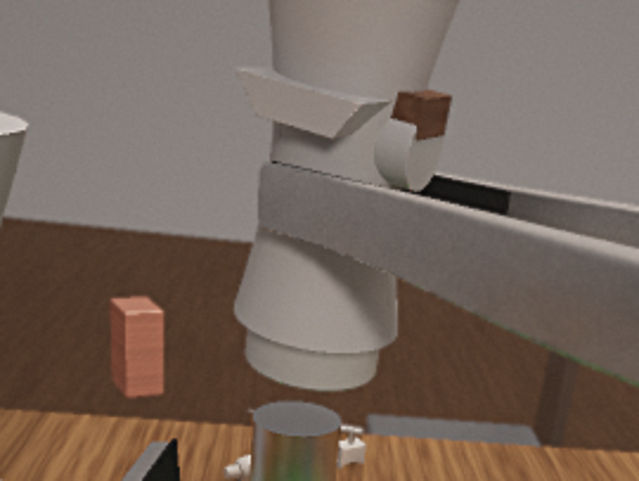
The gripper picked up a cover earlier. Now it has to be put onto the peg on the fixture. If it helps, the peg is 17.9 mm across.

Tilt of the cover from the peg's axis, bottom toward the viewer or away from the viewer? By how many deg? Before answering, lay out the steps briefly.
If it were straight, the cover would be seen about 71° from end-on
It's seen about 65° from end-on
Its rear end leans 71 - 65 = 6° toward the viewer, so its bottom points away from the viewer
Answer: 6° away
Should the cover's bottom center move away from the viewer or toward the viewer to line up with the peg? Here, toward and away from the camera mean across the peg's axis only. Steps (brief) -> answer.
Bottom at [311, 361], peg at [297, 418]
Gap along the axis ≈ 13.2 mm
Pushed straight on, it lands at [306, 423]
Its miss has a component of 4.1 px toward the viewer
Scale that way ≈ 1.95 px/mm
Offset = 4.1 / 1.95 = 2.1 mm
Answer: away
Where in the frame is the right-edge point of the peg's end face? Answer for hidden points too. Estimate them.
[341, 421]
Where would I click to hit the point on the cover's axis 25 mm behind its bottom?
[328, 235]
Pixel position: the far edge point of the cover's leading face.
[313, 335]
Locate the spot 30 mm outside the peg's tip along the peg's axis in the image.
[308, 271]
